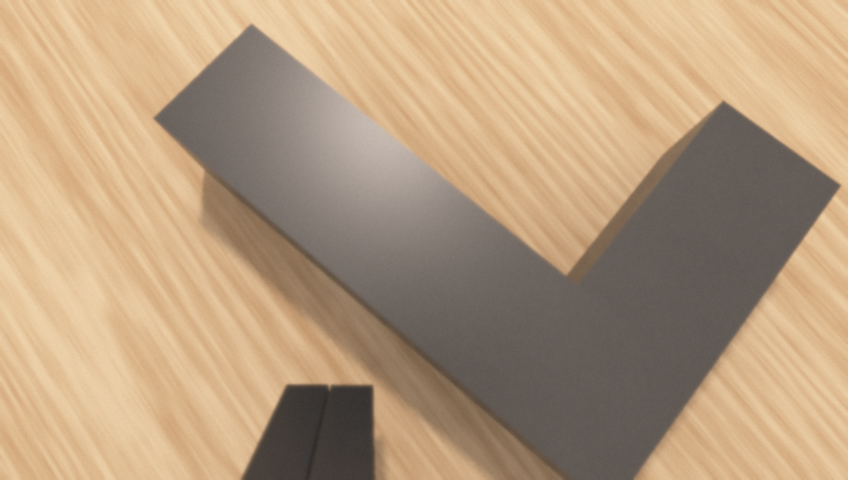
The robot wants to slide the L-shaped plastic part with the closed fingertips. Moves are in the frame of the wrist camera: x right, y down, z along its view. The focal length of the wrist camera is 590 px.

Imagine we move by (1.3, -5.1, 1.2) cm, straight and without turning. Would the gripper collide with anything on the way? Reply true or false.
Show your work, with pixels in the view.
Path of the gripper's tip: (332, 435) to (417, 122)
Height above the table: 1.3 cm to 1.3 cm
After 1.0 cm, a finger hits the L-shaped plastic part at (388, 319).
Answer: true
